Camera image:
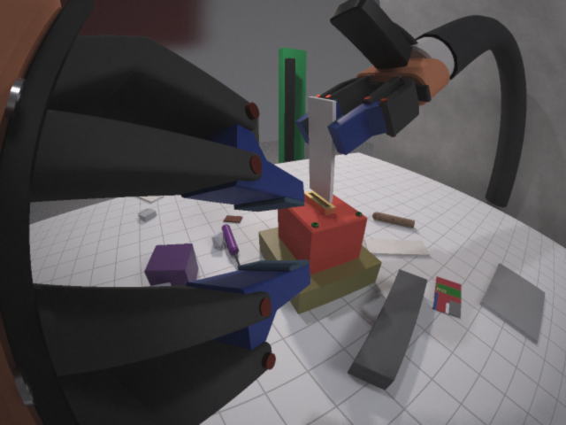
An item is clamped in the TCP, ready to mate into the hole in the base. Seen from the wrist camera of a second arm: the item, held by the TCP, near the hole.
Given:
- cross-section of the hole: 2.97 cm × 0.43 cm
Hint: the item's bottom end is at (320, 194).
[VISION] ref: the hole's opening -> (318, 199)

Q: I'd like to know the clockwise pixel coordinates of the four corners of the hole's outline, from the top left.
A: (308, 193), (312, 192), (330, 206), (326, 207)
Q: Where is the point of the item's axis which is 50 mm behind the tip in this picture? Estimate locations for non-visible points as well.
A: (321, 137)
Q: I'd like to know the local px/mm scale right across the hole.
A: 1.2
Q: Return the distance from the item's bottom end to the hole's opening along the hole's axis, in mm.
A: 4 mm
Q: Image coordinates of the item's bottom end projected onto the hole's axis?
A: (319, 194)
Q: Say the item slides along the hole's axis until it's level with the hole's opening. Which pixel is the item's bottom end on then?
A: (320, 199)
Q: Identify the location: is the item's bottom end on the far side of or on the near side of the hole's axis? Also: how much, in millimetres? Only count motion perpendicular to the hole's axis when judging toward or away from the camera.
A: 0 mm
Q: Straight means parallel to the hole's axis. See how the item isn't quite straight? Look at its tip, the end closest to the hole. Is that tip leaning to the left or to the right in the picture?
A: Right
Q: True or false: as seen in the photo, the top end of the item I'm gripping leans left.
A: True
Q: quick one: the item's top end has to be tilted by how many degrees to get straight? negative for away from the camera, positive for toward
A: -8°
